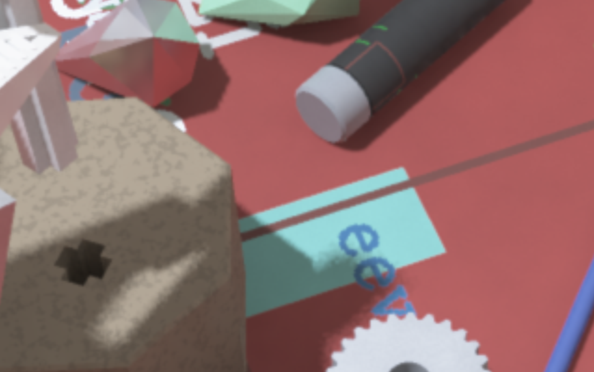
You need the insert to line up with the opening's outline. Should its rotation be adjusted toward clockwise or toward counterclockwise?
It should be adjusted toward counterclockwise.

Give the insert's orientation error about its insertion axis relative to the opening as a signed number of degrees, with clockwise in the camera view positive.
20.0°

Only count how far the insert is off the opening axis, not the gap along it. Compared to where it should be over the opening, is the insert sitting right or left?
left

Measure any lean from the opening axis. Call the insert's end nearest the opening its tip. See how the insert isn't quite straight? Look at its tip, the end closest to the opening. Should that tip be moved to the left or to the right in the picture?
Left

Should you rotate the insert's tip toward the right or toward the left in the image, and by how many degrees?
Toward the left, 2.1°

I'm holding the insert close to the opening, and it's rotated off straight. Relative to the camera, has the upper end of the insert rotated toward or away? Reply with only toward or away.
away

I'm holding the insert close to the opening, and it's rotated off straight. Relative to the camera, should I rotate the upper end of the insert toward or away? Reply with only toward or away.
toward
